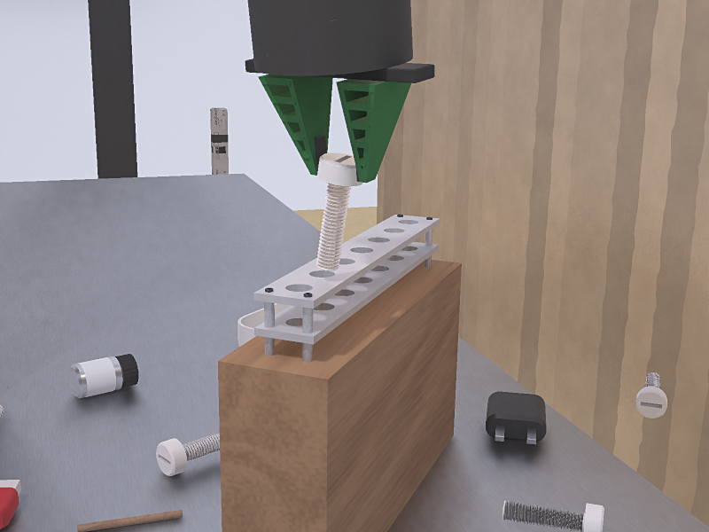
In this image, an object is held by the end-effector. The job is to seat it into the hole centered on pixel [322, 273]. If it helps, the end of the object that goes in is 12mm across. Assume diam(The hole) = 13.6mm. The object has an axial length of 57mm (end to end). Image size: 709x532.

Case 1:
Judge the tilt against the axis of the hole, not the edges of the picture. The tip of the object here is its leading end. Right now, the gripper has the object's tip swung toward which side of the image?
Left
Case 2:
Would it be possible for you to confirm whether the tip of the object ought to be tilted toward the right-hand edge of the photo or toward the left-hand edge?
It ought to be tilted toward the right-hand edge.
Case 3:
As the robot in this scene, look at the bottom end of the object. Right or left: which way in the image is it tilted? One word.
left
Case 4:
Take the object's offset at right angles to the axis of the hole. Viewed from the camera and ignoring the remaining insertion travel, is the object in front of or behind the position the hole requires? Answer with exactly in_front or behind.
in_front
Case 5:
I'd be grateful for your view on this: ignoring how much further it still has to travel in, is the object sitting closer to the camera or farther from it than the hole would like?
closer
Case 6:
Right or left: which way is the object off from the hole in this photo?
It's off to the right.
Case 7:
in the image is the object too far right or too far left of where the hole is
too far right
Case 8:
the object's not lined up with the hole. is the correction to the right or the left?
to the left
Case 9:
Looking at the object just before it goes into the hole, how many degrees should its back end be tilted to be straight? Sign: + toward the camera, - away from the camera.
-7°
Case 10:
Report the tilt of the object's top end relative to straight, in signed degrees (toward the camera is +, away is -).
+7°
